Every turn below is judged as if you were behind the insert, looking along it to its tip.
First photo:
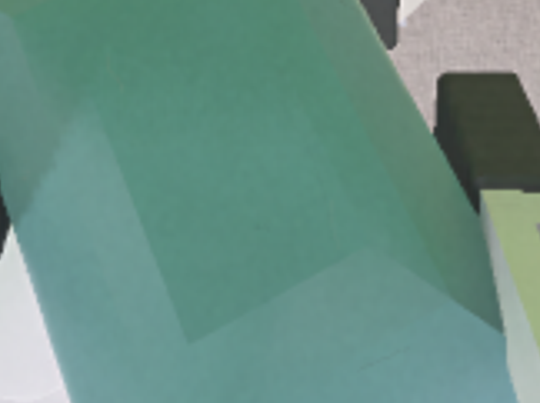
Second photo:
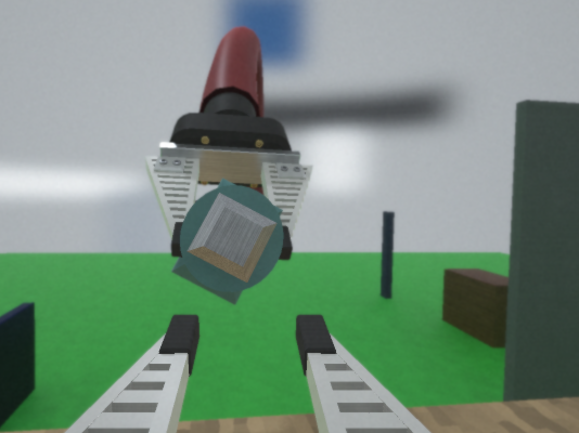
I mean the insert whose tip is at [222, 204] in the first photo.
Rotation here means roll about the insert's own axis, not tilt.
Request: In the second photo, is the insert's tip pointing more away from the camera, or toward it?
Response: toward
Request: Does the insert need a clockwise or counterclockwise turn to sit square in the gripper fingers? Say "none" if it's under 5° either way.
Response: clockwise
